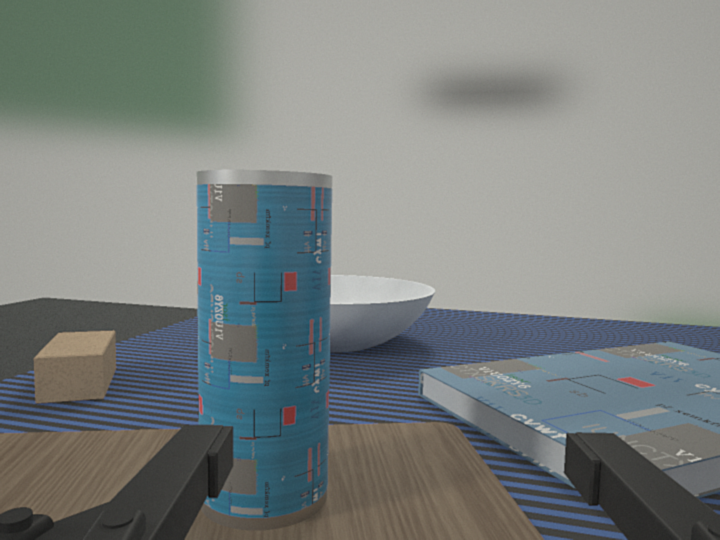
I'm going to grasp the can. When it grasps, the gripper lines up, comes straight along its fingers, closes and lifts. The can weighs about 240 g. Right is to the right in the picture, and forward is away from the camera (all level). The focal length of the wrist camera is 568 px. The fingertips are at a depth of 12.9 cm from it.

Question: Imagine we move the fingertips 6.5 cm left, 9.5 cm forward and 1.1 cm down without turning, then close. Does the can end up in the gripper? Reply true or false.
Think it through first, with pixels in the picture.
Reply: Open fingertips: (123, 368) and (313, 372)
Their height above the table: 5.6 cm
Way in: a finger hits the can at (312, 388).
Answer: false
